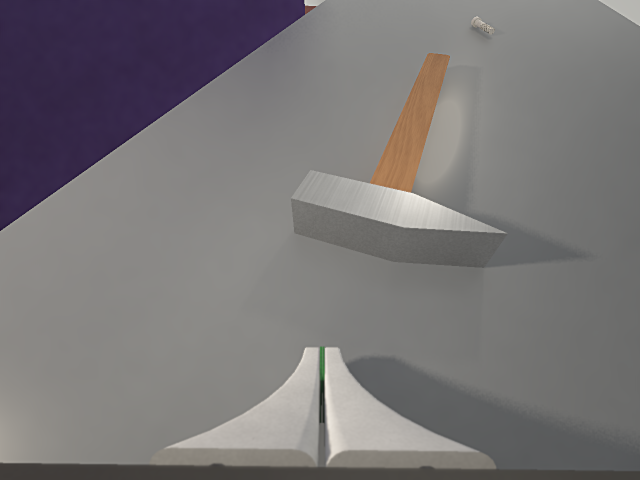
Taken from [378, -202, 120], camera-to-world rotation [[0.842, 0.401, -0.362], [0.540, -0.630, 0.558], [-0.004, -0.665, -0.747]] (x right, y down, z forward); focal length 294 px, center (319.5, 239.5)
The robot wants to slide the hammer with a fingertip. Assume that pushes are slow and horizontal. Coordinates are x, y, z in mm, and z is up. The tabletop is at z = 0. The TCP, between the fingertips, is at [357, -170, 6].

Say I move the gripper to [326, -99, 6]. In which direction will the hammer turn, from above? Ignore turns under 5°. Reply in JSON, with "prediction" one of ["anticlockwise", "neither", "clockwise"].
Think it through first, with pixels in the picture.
The push goes from [322, 364] to [341, 221].
In the picture, it goes mostly up.
The center of mass is at [381, 198]. Projected to the push's height, it's at [380, 206].
The push's line passes left of the center of mass.
Pushing up, left of the center of mass, turns it clockwise.
Answer: {"prediction": "clockwise"}

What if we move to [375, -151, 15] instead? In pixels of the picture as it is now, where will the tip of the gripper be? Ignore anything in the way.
[388, 337]

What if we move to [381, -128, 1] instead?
[416, 315]

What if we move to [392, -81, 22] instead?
[488, 228]

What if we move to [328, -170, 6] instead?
[262, 325]
